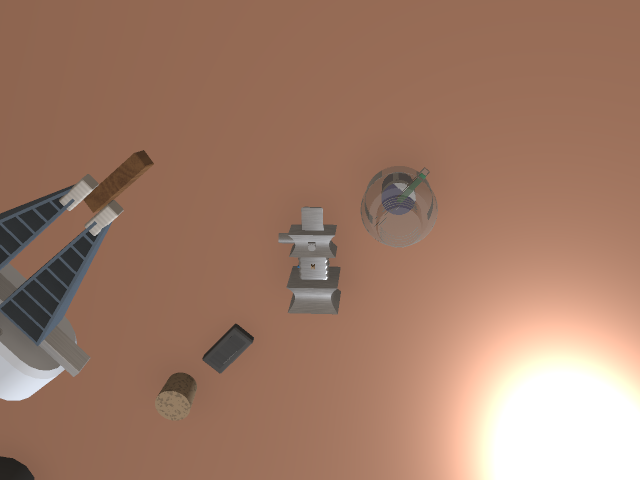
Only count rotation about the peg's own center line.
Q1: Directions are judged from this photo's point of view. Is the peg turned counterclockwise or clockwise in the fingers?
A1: clockwise
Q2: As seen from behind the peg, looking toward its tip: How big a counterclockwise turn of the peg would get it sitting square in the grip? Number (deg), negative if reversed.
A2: -12.6
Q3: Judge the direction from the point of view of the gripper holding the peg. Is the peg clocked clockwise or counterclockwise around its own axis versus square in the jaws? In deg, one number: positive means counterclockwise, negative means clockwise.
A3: 12.6
